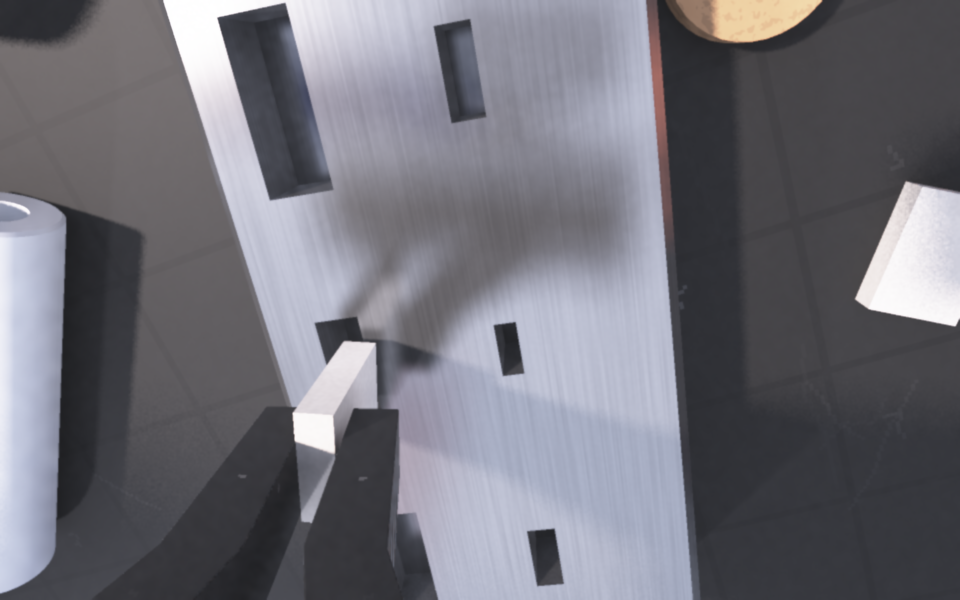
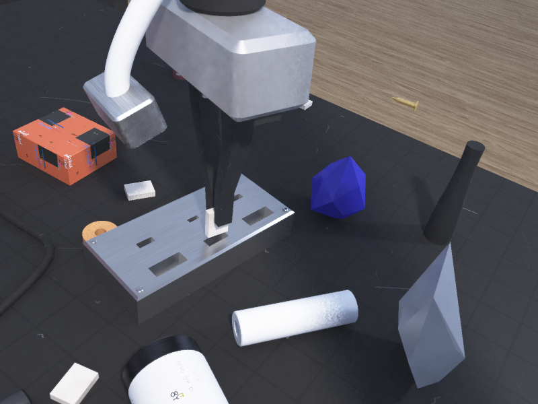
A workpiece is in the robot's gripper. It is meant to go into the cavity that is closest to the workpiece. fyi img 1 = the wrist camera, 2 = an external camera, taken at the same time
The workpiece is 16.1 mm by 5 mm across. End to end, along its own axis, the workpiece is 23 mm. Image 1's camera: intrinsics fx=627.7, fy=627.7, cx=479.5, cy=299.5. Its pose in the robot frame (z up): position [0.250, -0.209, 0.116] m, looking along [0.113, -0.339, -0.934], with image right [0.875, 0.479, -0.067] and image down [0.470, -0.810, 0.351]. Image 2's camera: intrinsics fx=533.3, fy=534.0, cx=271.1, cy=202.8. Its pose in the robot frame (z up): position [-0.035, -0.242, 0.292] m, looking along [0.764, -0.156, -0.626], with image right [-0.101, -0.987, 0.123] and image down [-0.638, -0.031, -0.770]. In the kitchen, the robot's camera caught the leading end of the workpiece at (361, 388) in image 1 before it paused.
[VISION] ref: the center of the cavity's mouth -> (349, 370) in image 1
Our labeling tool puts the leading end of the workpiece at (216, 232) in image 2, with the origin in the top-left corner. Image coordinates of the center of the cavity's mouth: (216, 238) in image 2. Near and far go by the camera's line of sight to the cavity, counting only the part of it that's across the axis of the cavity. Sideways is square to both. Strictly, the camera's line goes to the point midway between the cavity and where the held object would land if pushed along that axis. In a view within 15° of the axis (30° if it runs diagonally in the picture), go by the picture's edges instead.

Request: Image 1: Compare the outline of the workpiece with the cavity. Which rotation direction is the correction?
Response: Counterclockwise
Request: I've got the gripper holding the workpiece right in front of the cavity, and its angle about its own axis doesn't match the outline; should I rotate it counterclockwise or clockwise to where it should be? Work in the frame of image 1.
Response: Rotate it 11.6° counterclockwise.
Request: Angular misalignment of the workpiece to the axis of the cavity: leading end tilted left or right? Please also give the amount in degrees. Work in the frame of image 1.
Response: 1.0° right
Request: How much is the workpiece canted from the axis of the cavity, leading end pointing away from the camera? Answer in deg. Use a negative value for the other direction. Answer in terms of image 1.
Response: 1.2
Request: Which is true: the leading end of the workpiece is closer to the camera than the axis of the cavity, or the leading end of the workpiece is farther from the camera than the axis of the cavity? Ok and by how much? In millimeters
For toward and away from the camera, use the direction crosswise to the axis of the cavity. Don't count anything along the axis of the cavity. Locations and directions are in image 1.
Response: 0.2 mm farther
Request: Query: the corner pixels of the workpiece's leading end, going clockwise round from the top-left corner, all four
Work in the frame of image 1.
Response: (344, 341), (375, 342), (378, 433), (348, 431)
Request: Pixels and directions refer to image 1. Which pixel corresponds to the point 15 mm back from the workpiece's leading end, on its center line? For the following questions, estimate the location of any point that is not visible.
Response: (334, 438)
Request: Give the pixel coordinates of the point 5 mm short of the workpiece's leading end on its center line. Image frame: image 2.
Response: (216, 227)
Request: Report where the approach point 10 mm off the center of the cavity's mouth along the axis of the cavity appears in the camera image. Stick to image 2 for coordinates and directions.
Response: (216, 228)
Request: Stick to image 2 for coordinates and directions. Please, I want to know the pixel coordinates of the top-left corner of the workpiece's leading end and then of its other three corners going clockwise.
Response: (204, 233), (224, 227), (227, 231), (208, 238)
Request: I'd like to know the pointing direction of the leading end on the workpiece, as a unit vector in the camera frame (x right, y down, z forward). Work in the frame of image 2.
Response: [-0.10, 0.76, 0.64]
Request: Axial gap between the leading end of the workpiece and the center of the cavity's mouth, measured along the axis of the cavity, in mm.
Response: 2.9 mm
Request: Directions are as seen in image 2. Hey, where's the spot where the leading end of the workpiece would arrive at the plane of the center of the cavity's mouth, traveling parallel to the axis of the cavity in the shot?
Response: (216, 235)
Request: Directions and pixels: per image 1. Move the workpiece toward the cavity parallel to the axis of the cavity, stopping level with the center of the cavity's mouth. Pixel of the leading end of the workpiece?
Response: (365, 379)
